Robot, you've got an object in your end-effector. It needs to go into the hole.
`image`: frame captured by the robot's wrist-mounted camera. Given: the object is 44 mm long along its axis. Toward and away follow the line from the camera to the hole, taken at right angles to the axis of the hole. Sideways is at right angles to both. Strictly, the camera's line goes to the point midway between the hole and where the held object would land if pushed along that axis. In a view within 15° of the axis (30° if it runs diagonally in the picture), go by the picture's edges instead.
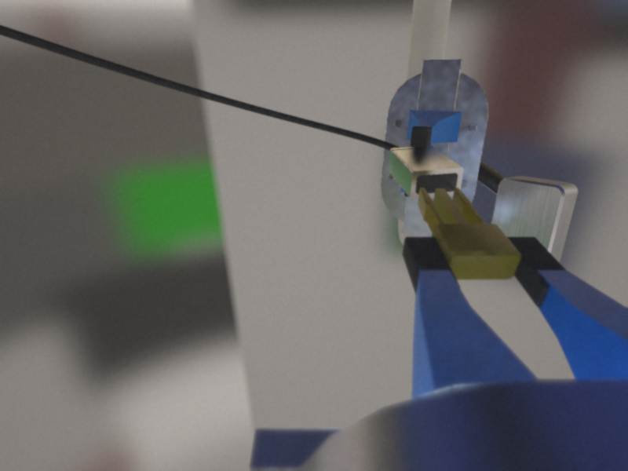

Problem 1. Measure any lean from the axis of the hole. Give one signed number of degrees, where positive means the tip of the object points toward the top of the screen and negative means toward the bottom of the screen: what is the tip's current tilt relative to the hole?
6

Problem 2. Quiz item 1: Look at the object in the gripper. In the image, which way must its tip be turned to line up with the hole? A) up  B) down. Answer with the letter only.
B

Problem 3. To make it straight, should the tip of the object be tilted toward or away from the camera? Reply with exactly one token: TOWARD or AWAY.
TOWARD

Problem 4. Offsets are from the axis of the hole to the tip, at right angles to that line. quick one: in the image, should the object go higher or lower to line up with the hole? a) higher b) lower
a

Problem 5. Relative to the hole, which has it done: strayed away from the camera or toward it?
toward

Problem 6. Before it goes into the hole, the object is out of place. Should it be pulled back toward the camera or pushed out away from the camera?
Pushed out

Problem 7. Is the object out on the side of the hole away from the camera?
No
